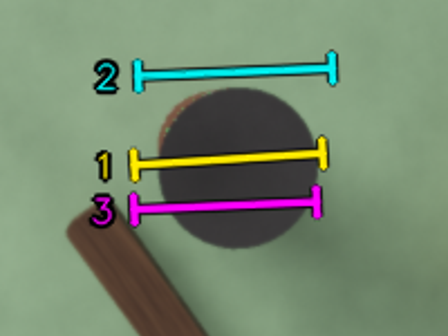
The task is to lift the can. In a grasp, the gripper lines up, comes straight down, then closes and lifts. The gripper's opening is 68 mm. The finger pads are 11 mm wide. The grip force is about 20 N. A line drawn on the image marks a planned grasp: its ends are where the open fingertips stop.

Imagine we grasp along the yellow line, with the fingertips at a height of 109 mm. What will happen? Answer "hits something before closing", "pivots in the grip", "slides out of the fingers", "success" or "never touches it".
success
